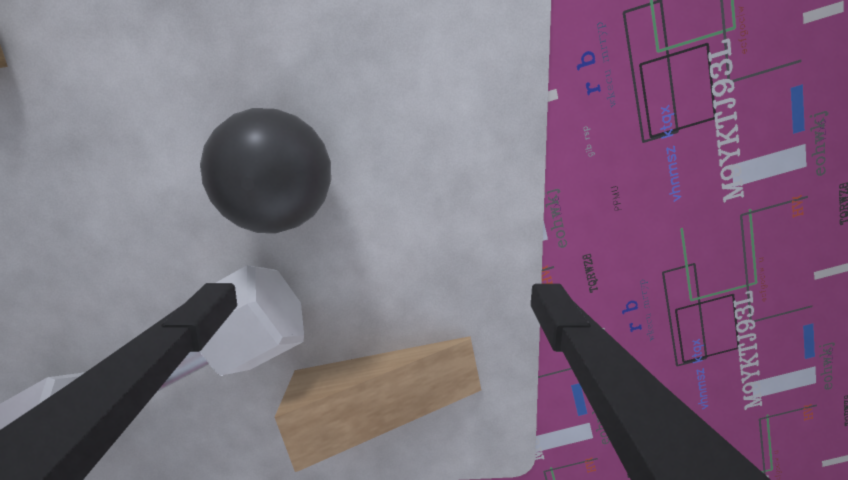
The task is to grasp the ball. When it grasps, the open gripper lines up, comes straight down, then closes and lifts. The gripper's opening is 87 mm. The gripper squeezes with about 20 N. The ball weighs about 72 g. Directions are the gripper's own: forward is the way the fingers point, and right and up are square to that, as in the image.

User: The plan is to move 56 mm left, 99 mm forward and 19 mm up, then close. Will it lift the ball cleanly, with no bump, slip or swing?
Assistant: Yes.

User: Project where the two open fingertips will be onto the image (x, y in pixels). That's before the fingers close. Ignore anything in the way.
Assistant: (189, 172) and (370, 173)

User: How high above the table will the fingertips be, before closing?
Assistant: 38 mm
